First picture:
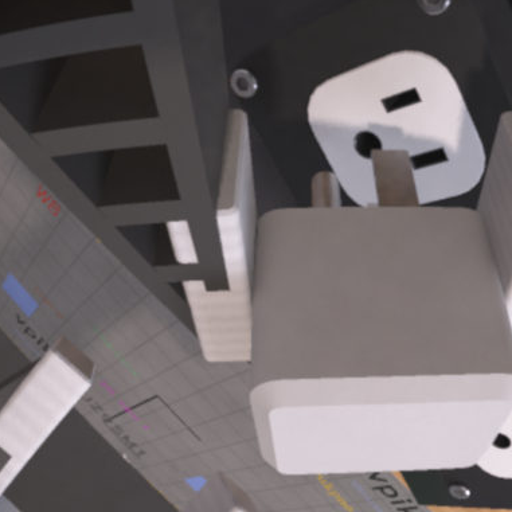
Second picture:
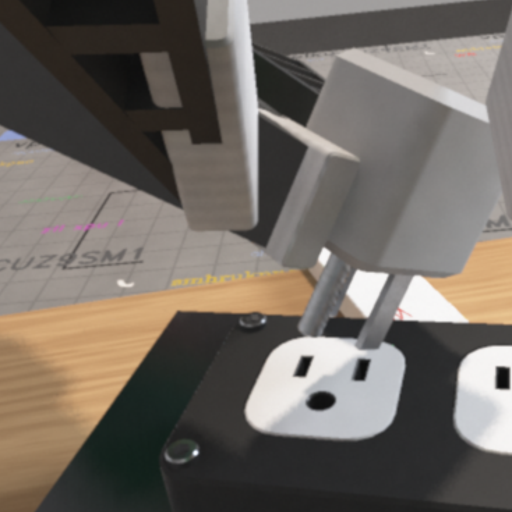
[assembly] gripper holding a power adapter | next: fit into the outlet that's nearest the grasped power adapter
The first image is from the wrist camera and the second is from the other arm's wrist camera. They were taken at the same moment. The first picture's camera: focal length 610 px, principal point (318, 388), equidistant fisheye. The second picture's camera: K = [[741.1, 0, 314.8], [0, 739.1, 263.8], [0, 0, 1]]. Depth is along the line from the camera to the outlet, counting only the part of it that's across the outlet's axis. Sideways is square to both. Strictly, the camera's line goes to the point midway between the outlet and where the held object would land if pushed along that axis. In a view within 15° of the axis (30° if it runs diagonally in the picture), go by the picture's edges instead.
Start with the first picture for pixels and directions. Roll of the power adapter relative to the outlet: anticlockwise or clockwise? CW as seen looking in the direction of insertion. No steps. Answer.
clockwise
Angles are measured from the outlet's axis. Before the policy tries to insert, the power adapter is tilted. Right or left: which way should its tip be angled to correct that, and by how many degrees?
Right, 30 degrees
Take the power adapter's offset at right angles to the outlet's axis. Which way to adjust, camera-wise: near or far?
Near.
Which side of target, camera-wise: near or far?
Far.
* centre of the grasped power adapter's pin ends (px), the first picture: (357, 179)
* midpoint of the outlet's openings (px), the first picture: (392, 137)
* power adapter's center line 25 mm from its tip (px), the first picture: (370, 286)
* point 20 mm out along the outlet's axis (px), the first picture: (350, 178)
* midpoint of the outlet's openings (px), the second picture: (327, 382)
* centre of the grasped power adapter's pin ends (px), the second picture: (327, 332)
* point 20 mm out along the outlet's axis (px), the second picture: (317, 301)
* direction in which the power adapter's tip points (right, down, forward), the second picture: [-0.39, 0.88, 0.27]
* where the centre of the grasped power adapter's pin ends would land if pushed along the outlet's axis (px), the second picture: (334, 390)
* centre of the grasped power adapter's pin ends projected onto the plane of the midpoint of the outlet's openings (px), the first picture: (387, 149)
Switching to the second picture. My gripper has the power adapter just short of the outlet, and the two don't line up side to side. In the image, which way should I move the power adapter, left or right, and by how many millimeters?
Left, 1.3 mm
